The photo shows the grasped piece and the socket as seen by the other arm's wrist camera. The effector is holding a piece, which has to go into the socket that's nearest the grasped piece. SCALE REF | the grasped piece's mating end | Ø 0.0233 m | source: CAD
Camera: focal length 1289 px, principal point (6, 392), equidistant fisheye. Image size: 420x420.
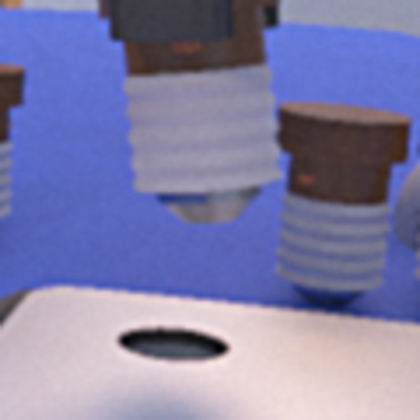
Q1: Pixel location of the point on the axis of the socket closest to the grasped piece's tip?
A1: (183, 214)

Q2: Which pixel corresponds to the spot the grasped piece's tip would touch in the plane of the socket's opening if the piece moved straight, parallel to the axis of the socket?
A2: (200, 349)

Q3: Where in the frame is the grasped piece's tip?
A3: (211, 219)

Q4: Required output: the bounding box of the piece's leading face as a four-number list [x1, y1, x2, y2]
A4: [184, 214, 237, 224]

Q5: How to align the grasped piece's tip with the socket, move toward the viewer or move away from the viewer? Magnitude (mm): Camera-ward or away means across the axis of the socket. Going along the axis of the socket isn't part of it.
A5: Unclear from this view: probably between 3 mm toward and 8 mm away. I'd look again from closer, or from another side.

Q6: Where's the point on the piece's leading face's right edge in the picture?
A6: (237, 217)

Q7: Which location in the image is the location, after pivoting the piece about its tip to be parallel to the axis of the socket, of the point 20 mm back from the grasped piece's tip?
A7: (217, 130)

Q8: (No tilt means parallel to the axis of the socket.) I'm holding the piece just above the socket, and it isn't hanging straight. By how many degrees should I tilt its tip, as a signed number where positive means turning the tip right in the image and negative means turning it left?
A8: -9°

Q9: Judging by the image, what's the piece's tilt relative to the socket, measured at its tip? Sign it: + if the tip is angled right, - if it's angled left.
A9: 9°

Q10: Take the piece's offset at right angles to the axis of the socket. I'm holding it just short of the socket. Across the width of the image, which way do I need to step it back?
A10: To the left.

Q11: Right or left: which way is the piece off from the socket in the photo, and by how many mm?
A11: Right, 6 mm

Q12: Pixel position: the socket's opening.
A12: (173, 343)

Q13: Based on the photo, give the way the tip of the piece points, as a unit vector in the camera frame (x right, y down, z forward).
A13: [0.12, 0.95, 0.28]

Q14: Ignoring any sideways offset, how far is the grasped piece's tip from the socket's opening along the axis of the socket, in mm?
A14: 31 mm
